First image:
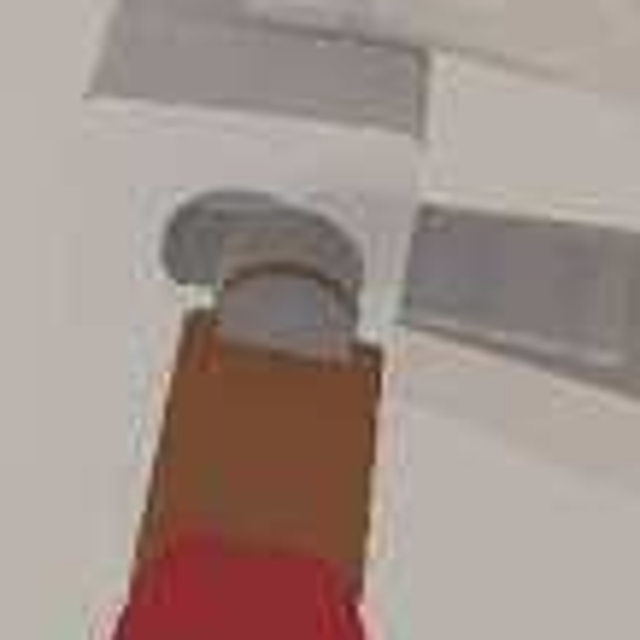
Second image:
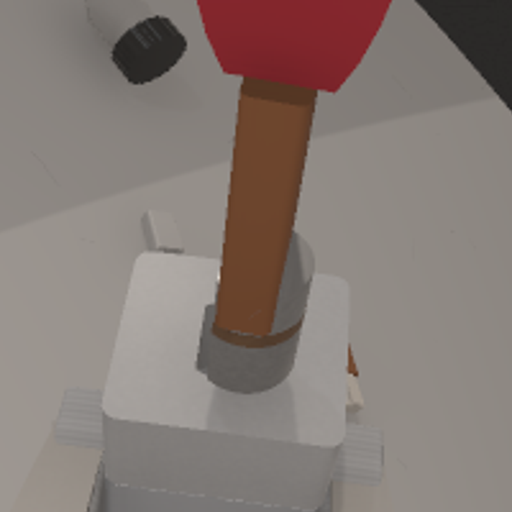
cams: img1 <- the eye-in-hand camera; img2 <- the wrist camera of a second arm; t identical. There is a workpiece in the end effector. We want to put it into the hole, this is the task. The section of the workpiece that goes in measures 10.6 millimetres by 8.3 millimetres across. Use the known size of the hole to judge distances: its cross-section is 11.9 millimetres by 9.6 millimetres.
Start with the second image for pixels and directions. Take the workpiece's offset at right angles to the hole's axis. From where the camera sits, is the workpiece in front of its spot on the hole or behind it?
in front
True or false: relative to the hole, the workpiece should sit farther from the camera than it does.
True
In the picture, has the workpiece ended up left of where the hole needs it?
No
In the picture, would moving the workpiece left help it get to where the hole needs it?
Yes
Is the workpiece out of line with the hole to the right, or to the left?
right
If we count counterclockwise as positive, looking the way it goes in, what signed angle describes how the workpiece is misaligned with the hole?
-5°
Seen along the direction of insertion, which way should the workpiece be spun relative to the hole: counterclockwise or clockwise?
It should be spun counterclockwise.
